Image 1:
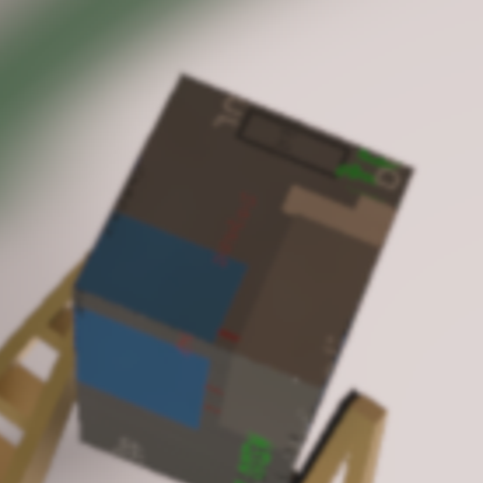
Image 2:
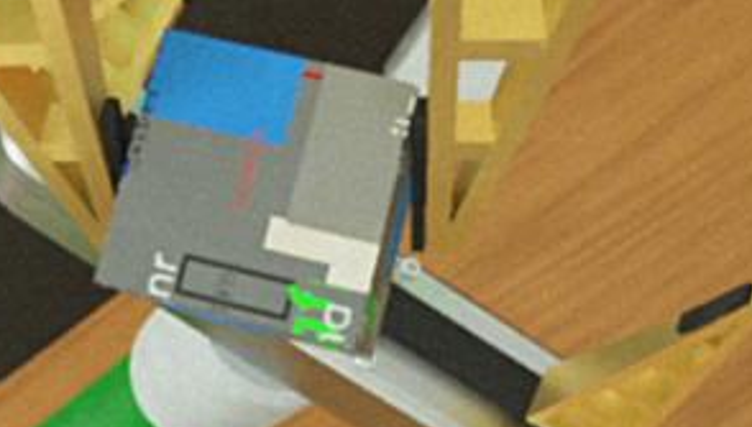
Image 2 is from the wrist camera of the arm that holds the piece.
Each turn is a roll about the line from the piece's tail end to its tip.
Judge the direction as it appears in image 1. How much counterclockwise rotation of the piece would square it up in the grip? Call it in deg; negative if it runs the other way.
-14

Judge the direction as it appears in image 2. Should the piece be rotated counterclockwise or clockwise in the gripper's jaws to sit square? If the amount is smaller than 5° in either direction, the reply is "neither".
Counterclockwise

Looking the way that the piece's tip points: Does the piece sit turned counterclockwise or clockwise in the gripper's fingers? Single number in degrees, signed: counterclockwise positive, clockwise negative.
-14
